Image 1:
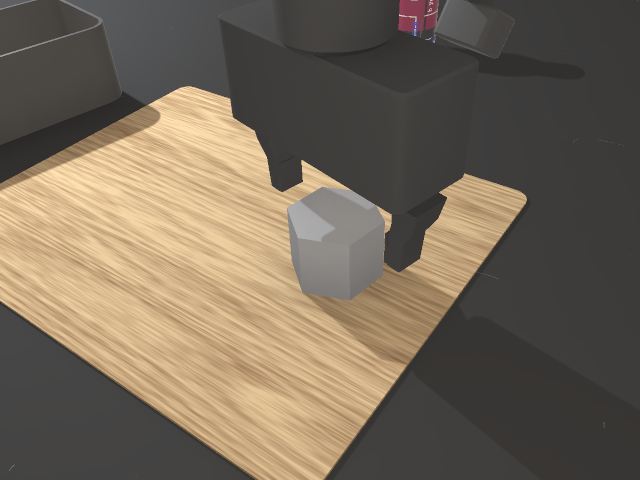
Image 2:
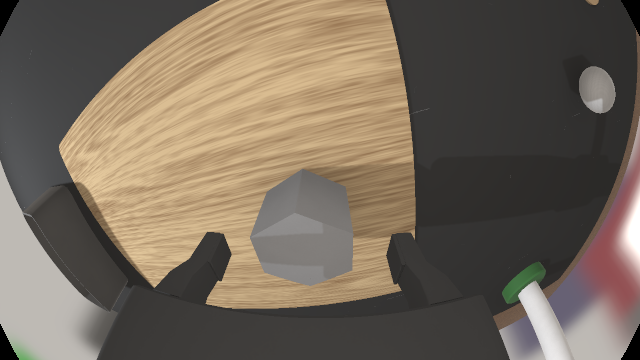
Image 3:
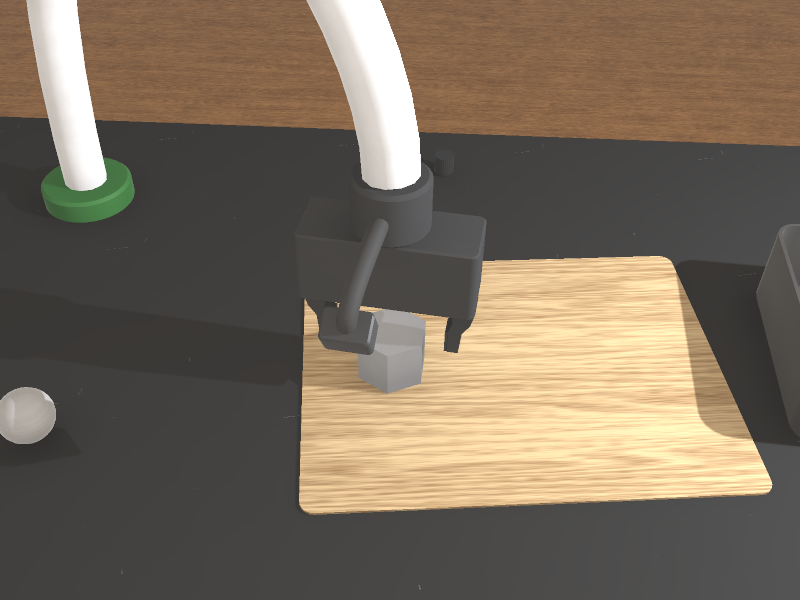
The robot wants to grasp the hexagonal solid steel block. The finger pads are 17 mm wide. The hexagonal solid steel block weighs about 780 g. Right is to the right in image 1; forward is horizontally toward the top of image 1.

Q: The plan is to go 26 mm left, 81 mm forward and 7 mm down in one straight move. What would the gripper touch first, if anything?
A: The hexagonal solid steel block
